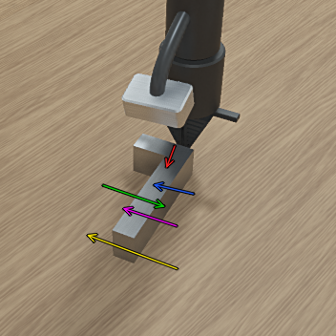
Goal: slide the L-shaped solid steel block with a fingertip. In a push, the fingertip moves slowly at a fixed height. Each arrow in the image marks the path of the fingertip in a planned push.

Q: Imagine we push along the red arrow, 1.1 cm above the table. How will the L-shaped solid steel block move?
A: It slides along with almost no turn.
